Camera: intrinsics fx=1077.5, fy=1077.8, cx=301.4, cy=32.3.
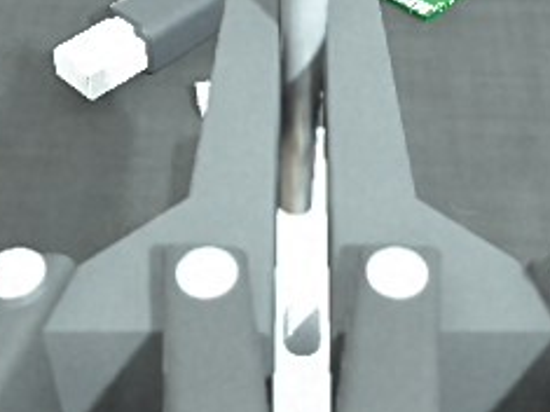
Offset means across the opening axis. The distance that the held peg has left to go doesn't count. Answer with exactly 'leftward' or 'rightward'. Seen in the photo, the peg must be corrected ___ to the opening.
rightward
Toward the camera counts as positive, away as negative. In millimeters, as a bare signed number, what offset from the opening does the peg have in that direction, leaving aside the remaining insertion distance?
1.6
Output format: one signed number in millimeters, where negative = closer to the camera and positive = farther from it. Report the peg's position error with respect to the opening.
-1.6
